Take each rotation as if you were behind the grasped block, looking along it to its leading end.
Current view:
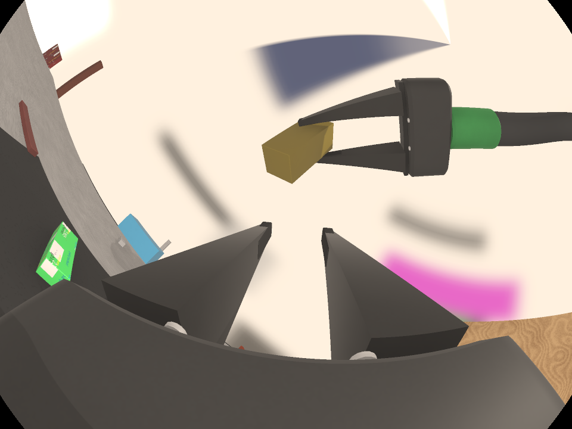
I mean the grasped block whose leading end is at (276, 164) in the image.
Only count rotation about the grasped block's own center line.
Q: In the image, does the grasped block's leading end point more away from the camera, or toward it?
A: toward

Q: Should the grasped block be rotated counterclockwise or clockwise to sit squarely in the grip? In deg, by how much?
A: clockwise, 16 deg

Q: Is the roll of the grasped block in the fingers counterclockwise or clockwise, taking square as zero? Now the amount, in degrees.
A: counterclockwise, 16 deg
